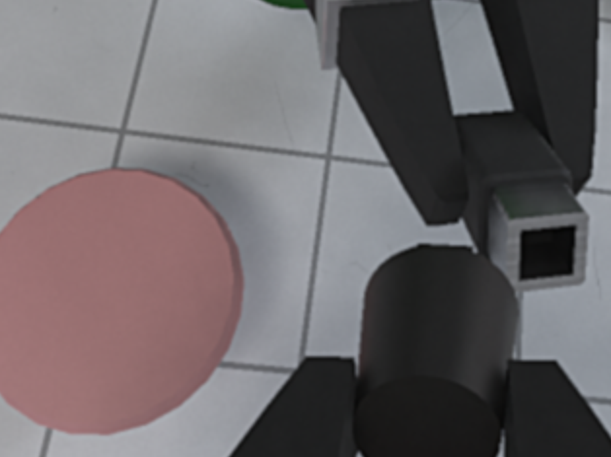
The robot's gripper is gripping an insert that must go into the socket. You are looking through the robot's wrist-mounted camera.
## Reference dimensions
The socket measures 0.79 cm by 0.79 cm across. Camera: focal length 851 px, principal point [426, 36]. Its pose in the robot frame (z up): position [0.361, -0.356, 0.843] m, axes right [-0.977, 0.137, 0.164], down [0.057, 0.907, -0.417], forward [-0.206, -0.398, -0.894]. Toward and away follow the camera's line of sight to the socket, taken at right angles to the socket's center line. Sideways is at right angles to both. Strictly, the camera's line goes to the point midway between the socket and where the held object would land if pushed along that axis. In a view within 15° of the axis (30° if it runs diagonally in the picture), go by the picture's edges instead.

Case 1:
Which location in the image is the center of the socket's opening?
[547, 253]
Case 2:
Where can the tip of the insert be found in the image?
[445, 266]
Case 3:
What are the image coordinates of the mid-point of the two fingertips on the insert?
[430, 401]
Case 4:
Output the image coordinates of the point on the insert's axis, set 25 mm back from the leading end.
[430, 403]
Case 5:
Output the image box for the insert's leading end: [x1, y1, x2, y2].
[417, 241, 473, 291]
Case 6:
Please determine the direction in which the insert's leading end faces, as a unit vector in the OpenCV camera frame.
[0.09, -0.35, 0.93]
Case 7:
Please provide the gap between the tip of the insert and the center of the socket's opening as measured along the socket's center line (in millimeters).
1.3 mm
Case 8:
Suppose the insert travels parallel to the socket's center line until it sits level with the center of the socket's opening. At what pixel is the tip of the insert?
[443, 261]
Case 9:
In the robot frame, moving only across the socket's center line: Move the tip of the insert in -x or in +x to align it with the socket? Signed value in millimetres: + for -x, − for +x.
15.2
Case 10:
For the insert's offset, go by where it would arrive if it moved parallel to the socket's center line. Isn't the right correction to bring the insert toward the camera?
No
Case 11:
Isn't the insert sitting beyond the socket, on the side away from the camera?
No
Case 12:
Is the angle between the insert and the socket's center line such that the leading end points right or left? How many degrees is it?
right, 16°
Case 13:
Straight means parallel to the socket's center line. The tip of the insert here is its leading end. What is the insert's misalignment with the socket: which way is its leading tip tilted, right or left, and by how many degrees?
Right, 16 degrees
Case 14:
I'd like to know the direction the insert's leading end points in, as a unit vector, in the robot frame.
[-0.30, -0.68, -0.67]
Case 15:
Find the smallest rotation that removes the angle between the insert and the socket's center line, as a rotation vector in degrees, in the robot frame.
[3, -12, 11]
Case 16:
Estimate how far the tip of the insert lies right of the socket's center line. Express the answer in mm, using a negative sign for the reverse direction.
-13.7
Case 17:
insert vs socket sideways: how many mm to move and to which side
13.7 mm, right
